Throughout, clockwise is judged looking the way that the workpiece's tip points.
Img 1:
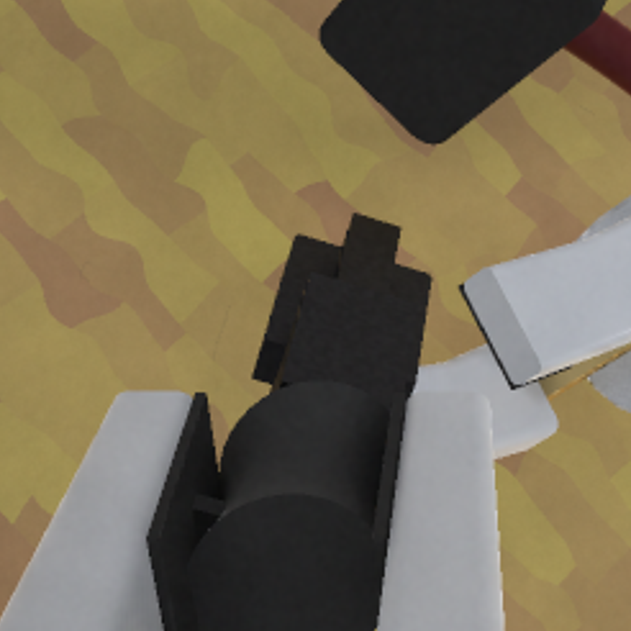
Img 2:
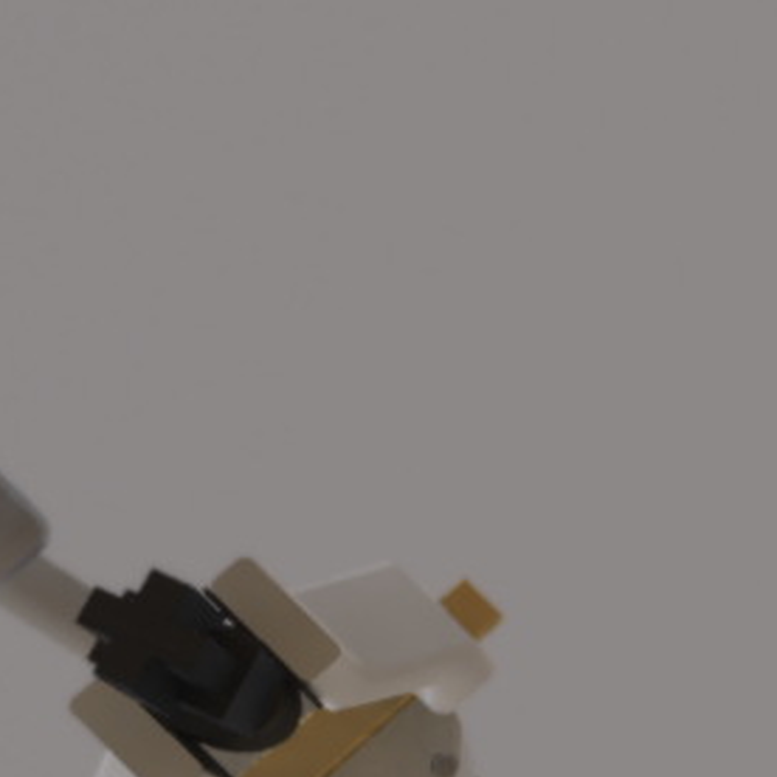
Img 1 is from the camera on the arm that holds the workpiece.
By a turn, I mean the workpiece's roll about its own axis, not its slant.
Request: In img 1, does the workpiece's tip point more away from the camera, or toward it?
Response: away
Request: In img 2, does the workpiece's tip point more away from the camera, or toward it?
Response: toward
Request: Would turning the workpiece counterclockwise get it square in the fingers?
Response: yes
